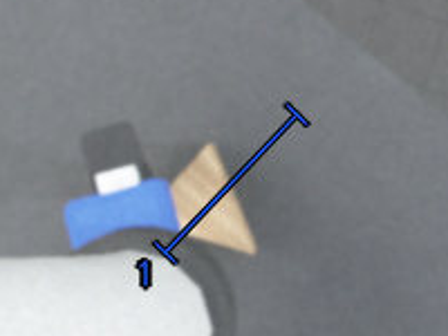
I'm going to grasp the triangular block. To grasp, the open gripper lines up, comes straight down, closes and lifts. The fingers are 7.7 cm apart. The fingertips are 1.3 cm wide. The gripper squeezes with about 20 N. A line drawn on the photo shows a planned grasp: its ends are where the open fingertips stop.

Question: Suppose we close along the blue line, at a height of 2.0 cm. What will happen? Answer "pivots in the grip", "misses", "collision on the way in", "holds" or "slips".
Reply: holds
